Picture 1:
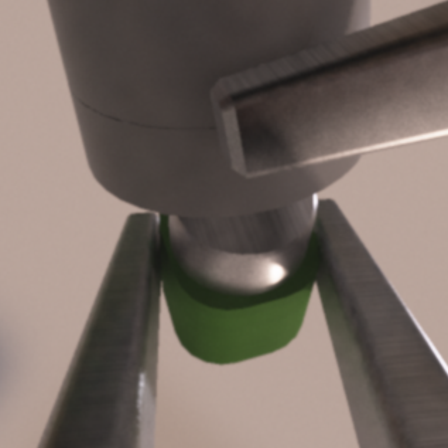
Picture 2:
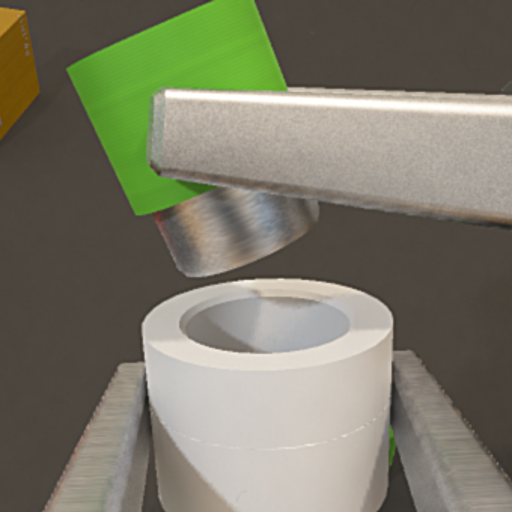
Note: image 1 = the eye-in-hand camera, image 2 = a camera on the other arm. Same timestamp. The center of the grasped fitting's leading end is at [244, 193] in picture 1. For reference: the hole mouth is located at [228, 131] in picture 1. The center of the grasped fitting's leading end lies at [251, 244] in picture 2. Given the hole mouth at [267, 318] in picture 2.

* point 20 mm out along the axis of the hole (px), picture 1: [240, 236]
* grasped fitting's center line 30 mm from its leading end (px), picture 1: [233, 284]
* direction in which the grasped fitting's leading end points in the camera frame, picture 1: [0.09, -0.59, -0.80]
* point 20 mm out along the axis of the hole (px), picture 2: [263, 199]
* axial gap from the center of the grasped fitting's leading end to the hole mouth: 13.4 mm
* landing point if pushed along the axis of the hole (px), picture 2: [254, 323]
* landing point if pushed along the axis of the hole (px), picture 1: [235, 121]
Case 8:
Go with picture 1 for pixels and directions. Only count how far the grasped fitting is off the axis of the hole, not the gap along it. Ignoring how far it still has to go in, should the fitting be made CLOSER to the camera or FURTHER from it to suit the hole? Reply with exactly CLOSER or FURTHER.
CLOSER
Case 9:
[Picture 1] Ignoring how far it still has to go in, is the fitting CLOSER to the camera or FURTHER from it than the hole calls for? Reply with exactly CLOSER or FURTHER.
FURTHER
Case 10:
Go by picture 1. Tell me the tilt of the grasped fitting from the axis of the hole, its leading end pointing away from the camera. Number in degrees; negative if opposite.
-19
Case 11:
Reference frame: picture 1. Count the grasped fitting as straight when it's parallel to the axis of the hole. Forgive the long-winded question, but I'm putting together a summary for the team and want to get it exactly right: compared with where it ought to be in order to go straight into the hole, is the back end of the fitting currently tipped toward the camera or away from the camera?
Away
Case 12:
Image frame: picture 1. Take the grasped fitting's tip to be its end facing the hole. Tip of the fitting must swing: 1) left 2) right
1
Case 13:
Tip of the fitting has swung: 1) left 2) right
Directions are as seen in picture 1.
2
